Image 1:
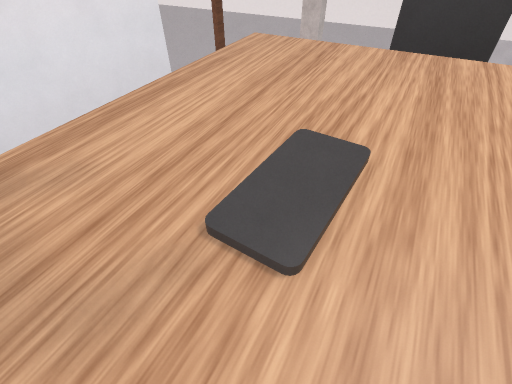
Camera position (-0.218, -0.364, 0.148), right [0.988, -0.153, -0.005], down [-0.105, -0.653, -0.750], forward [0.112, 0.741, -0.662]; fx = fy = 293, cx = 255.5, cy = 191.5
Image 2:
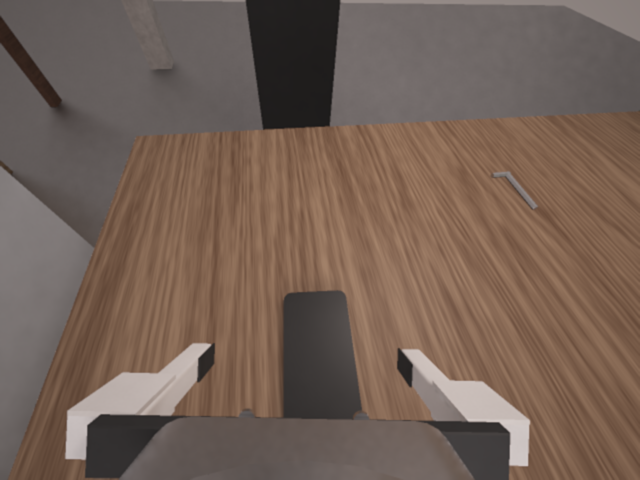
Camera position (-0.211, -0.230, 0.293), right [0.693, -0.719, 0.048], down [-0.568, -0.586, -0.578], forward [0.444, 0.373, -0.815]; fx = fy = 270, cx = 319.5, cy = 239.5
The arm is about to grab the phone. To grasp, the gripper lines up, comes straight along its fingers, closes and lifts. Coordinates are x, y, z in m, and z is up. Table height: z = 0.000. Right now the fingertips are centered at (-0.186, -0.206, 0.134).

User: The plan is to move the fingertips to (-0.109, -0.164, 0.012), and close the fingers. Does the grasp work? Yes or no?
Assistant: No

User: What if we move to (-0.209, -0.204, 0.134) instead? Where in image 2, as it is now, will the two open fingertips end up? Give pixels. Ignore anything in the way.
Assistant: (174, 382) and (369, 387)

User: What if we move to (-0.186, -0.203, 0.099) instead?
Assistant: (226, 362) and (378, 366)

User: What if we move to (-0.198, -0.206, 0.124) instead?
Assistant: (200, 374) and (380, 378)

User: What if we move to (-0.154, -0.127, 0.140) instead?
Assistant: (187, 230) and (333, 236)
